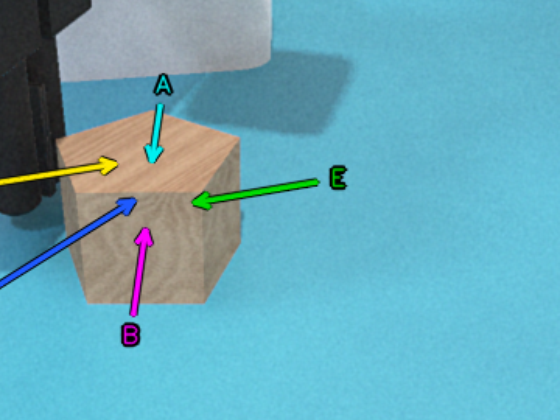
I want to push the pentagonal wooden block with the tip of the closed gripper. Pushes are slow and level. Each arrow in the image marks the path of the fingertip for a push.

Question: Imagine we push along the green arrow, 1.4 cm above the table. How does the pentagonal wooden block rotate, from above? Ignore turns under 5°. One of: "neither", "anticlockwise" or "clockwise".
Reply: neither
